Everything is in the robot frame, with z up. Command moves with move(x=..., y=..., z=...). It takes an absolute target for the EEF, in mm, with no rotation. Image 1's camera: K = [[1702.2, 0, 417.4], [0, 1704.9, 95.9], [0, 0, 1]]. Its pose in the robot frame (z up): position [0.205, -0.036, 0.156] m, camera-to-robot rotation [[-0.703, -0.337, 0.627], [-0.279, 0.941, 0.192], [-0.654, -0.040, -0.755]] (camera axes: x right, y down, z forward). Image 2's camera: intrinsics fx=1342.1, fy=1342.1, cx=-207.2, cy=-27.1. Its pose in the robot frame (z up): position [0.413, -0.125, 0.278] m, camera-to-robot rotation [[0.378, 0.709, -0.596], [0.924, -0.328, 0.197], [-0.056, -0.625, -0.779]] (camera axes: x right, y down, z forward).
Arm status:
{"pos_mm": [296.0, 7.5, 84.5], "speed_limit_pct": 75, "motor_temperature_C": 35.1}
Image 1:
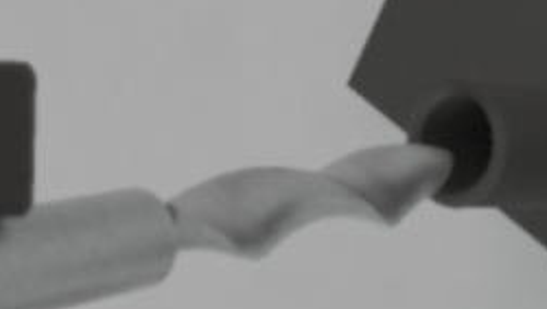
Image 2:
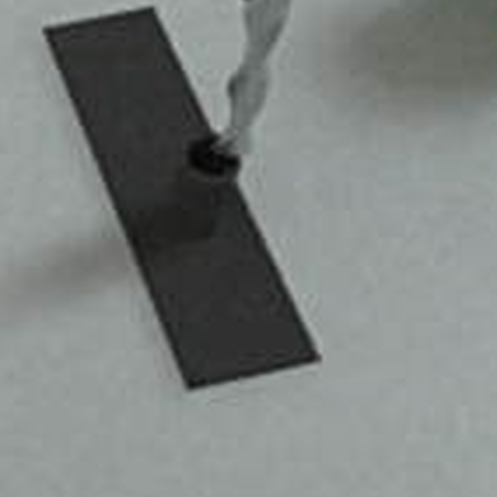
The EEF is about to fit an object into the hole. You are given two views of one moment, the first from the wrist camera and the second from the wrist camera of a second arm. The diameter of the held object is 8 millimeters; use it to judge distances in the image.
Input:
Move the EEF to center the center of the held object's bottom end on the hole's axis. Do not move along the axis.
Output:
move(x=295.0, y=3.3, z=84.5)
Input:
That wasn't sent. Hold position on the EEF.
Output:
move(x=296.0, y=7.5, z=84.5)
